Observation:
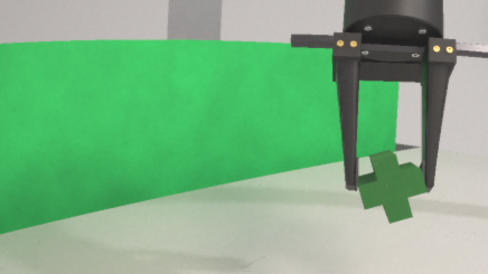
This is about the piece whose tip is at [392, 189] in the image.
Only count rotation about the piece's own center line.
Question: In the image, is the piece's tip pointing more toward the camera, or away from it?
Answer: toward
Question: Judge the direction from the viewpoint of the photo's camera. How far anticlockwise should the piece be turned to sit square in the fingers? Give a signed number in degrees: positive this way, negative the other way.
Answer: -17.7
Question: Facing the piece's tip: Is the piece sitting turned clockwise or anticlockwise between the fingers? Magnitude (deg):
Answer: 17.7 degrees anticlockwise
